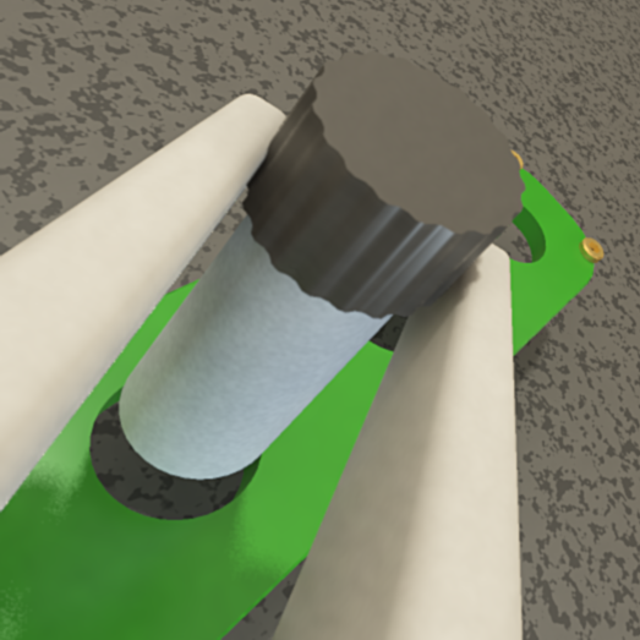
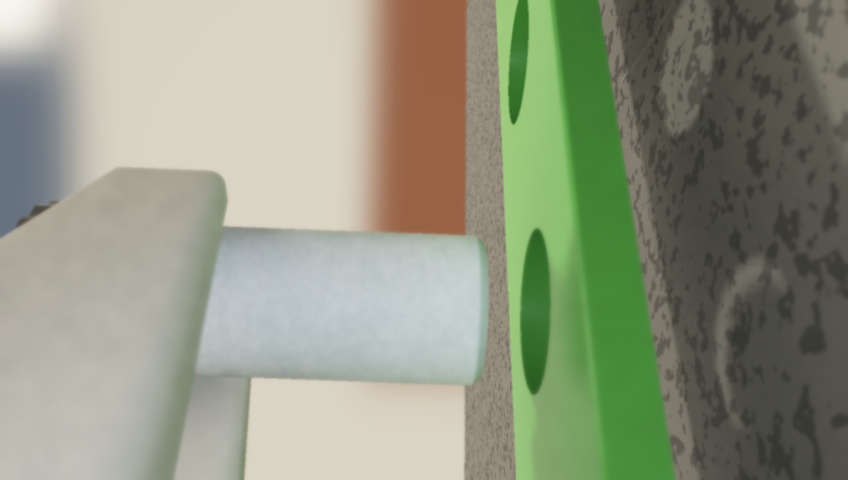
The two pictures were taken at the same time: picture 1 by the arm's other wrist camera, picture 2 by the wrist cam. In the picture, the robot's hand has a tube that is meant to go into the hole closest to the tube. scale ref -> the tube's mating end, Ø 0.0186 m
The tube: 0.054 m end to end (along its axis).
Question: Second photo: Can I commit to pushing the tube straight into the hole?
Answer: Yes. It's lined up and straight, so guide it straight in.
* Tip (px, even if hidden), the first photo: (200, 411)
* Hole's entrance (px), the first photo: (182, 440)
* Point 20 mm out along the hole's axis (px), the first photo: (250, 359)
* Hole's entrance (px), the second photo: (533, 310)
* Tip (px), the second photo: (480, 310)
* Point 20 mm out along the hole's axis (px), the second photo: (373, 304)
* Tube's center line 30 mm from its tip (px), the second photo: (241, 301)
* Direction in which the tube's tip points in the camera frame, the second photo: [1.00, 0.04, 0.01]
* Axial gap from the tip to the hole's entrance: 6.5 mm
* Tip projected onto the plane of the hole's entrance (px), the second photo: (532, 312)
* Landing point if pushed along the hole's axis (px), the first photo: (179, 435)
